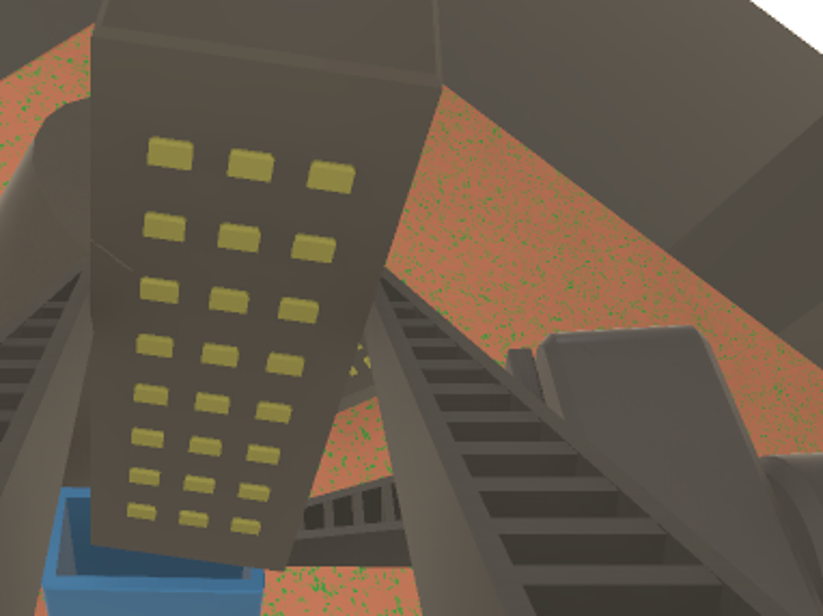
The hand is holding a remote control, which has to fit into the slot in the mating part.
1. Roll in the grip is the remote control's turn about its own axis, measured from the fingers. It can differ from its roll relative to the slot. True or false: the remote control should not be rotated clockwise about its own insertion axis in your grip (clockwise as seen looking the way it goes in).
True
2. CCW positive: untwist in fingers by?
+6°
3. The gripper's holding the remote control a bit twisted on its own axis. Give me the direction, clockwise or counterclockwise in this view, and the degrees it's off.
Clockwise, 6°
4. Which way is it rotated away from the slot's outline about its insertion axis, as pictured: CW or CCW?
CW
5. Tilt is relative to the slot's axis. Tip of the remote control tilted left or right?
Left
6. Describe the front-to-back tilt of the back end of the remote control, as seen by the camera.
Leaning toward the camera
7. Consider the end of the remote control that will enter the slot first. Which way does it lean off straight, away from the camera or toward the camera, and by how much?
Away from the camera, 3°
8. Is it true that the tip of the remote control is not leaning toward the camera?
Yes
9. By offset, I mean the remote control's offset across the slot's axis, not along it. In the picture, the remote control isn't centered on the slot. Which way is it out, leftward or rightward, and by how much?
Rightward, 7.1 mm
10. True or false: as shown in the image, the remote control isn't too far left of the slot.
True
